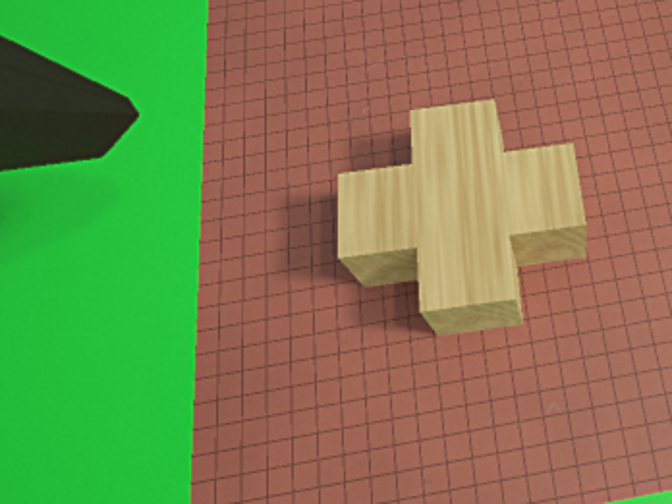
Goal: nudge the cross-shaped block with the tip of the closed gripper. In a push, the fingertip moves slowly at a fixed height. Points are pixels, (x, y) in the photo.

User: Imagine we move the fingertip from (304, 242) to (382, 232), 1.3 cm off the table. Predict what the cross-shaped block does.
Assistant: It slides along with almost no turn.

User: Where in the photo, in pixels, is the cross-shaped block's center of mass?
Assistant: (466, 217)
